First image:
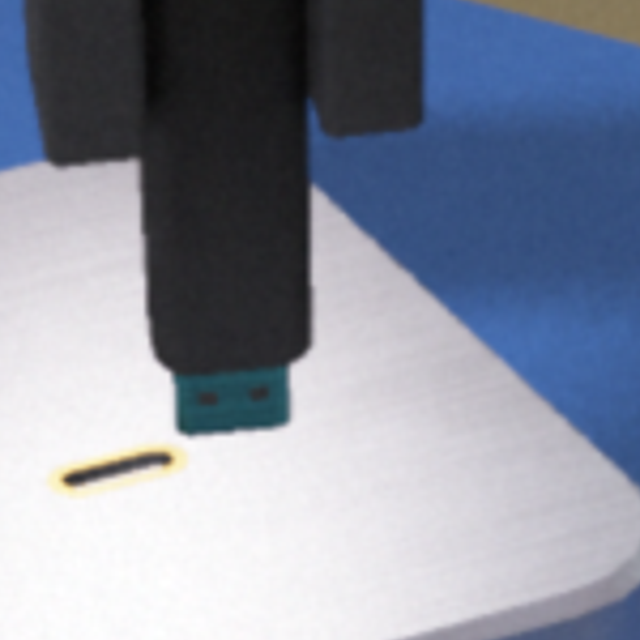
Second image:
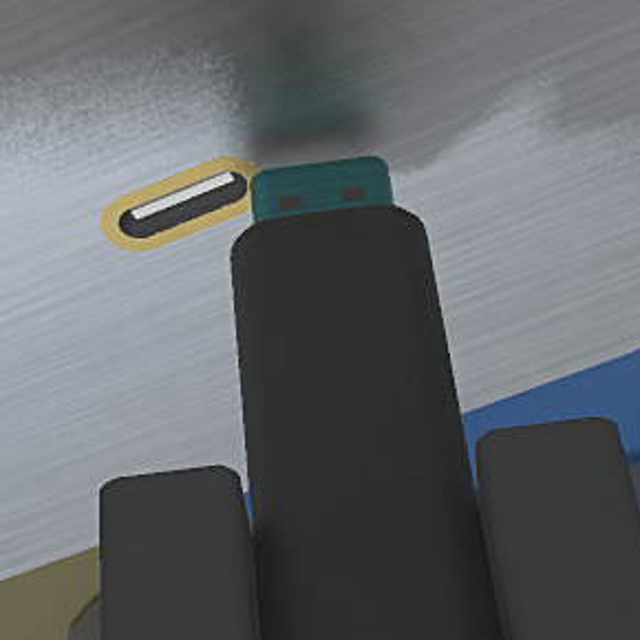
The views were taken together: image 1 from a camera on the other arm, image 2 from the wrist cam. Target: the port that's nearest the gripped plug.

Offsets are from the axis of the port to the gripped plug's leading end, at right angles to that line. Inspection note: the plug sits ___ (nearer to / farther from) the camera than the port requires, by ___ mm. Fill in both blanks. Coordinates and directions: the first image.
Farther from, 3.0 mm
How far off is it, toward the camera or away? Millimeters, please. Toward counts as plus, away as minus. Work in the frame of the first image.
-3.0 mm
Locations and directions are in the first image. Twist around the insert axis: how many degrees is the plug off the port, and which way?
18°, clockwise
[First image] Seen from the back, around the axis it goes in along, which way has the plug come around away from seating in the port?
Clockwise
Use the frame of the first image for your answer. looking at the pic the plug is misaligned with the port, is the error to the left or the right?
to the right
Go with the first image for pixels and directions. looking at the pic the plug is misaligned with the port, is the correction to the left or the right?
to the left
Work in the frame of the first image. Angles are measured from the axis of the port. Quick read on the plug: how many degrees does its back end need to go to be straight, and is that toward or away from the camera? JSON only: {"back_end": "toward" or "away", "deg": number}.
{"back_end": "away", "deg": 2}
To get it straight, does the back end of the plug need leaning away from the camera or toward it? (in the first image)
Away from the camera
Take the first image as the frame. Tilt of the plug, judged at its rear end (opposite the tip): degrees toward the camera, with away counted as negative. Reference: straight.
2°
